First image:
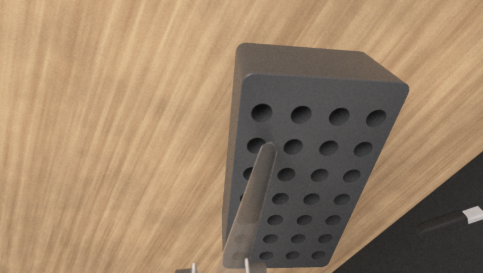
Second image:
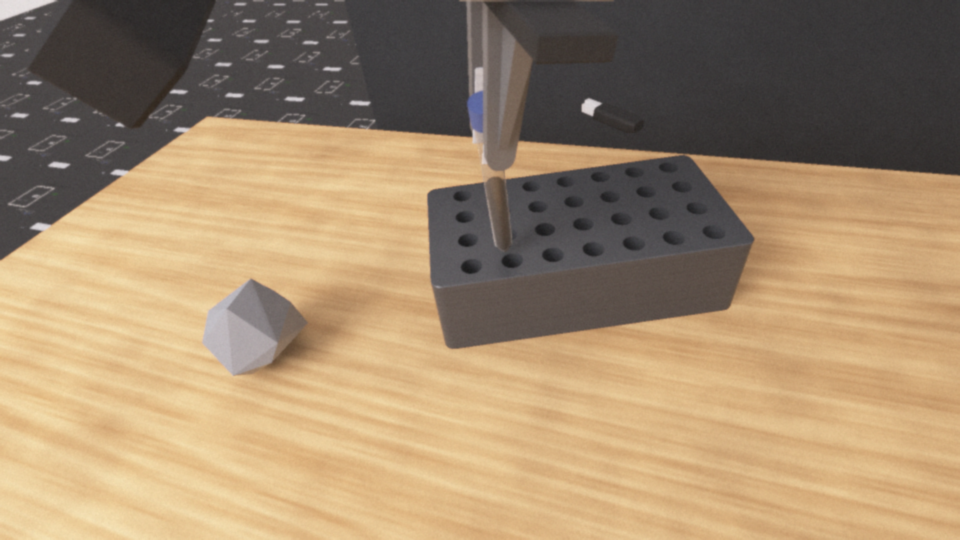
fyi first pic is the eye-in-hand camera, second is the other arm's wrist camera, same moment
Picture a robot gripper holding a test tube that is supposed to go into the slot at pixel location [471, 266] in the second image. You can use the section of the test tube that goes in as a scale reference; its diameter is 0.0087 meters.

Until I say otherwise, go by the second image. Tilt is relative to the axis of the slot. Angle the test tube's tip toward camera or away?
toward

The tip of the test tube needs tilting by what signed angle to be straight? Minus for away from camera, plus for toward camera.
+19°

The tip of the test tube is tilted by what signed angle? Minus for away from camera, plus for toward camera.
-19°

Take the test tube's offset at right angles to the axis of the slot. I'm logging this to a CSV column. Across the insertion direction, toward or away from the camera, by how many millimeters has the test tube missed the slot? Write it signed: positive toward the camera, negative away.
-7.7

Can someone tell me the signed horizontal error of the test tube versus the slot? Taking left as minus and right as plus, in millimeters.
+16.9 mm

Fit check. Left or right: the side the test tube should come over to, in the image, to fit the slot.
Left

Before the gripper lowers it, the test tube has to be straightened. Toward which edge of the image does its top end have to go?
Right

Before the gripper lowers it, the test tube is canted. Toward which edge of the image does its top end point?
Left

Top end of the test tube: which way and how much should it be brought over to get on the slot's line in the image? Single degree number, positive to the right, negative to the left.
2°
